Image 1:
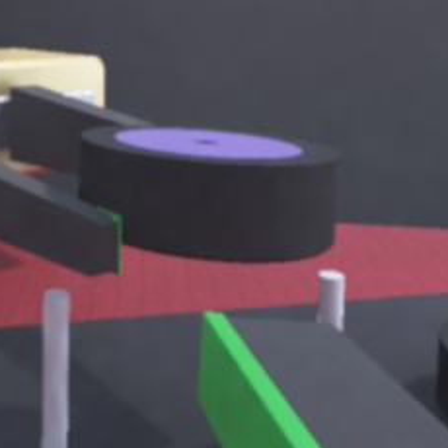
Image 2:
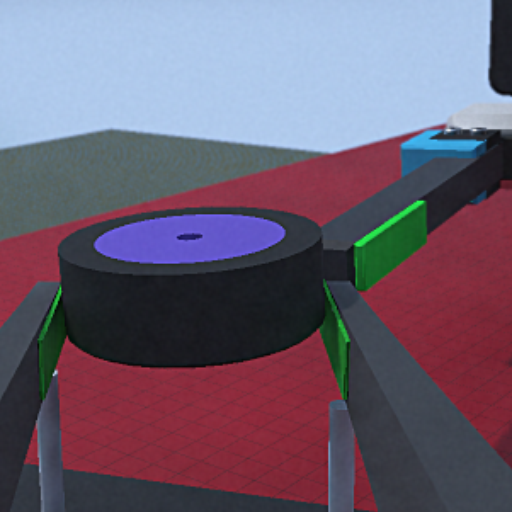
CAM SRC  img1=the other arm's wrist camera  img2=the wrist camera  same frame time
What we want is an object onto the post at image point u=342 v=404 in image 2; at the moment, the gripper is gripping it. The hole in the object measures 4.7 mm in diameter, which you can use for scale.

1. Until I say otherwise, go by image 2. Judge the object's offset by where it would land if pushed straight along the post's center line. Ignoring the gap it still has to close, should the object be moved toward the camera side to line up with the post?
Yes

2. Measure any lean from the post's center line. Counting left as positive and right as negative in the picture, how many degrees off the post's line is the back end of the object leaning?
2°

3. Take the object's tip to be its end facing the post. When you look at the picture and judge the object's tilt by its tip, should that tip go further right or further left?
The tip should go further left.

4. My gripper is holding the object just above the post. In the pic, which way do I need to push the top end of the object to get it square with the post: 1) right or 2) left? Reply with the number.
1

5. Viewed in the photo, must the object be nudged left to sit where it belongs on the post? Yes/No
No

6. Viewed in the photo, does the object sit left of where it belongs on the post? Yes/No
Yes
